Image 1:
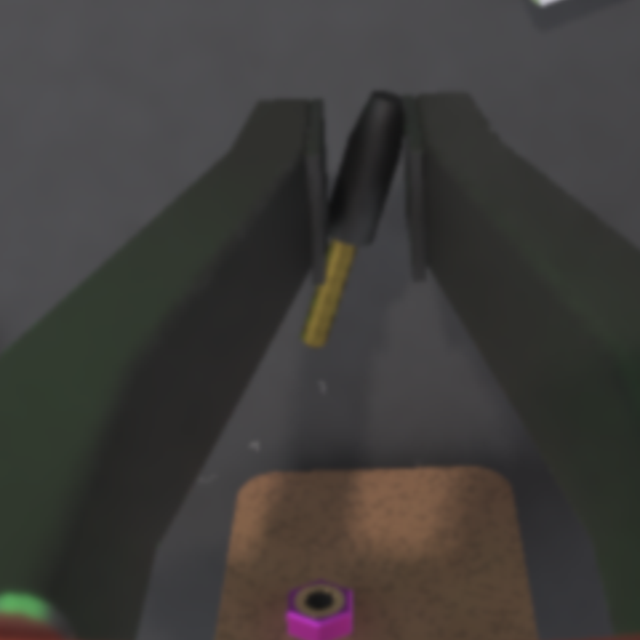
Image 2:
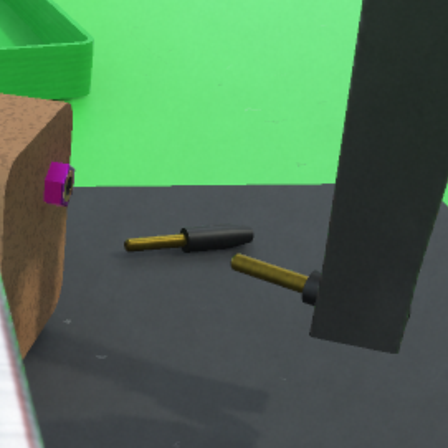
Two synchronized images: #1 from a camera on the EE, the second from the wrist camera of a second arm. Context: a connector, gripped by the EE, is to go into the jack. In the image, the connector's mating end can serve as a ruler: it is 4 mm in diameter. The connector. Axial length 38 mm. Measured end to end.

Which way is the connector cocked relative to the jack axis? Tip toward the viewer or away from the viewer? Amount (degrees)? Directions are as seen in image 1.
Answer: 1 deg away

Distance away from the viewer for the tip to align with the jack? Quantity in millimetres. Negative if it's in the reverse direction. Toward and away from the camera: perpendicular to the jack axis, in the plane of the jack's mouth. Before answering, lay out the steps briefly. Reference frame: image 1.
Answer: Image 1: tip at (312, 342), jack at (319, 600)
Image 2: tip at (233, 260), jack at (68, 186)
Let g be the gap along the axis, d the offset away from image 1's camera, and s the offset to the right in image 1
s ≈ 0.6 mm
In image 1 it looks 37.1 mm out along the axis: 0.74 g + 0.67 d = 37.1
In image 2 it looks 10.6 mm across the axis (down is positive): 0.88 d + 0.48 s = 10.6
Solving: g = 39.5 mm, d = 11.7 mm
So: -11.7

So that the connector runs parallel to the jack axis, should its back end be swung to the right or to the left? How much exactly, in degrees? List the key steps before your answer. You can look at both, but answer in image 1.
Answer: Tip at (312, 342)
30 mm back along its center line: (372, 154)
If it were straight, that would be at (302, 146)
The difference has a component of 69.2 px to the right
At about 7.45 px/mm, that's 69.2 / 7.45 = 9.3 mm
Its back end leans asin(9.3 / 30) = 18° that way, so its tip points to the left
So: 18 deg left
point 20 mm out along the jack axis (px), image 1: (315, 498)
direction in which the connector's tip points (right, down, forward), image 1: [-0.24, 0.92, 0.32]
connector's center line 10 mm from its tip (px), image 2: (275, 274)
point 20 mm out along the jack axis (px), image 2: (153, 200)
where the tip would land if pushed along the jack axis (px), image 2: (66, 230)
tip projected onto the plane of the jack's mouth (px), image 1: (321, 552)
